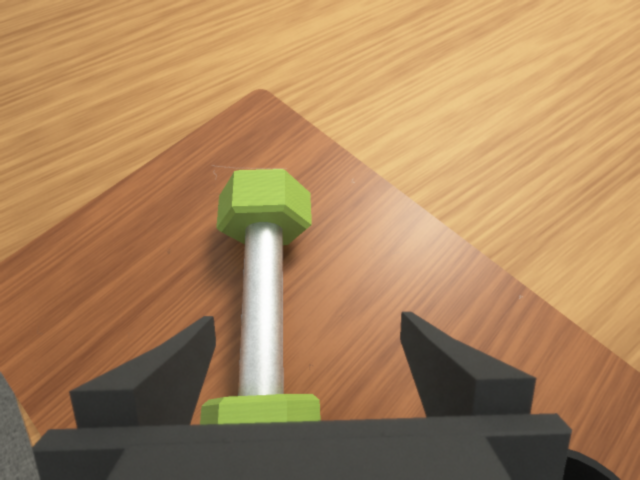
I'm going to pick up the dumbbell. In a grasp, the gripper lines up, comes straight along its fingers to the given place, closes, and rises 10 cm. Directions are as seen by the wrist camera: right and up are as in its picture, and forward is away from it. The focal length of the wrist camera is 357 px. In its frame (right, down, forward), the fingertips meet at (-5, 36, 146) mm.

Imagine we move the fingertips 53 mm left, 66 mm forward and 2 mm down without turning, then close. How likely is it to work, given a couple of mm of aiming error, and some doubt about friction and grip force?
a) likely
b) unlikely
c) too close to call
c
